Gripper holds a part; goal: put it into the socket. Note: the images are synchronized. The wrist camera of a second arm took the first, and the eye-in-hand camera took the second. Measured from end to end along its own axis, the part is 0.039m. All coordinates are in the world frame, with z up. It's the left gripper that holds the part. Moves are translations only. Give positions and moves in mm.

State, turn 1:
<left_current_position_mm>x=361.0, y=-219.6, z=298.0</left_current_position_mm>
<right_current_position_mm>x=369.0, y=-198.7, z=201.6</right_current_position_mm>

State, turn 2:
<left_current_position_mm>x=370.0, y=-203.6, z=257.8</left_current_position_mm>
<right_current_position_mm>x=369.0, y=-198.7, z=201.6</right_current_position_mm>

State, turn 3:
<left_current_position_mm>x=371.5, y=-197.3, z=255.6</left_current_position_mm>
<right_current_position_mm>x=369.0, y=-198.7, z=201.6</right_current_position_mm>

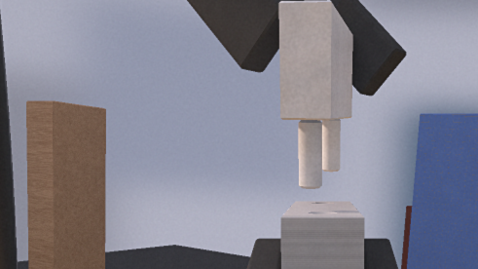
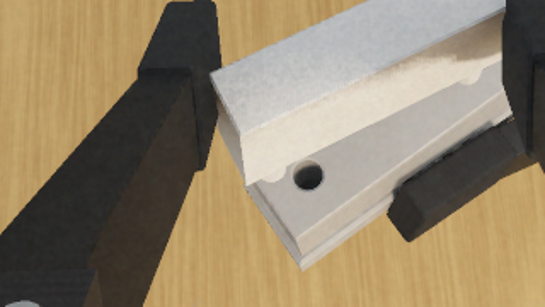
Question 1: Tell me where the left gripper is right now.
x=371.5, y=-197.3, z=255.6
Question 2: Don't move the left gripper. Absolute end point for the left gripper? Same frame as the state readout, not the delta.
x=371.5, y=-197.3, z=255.6
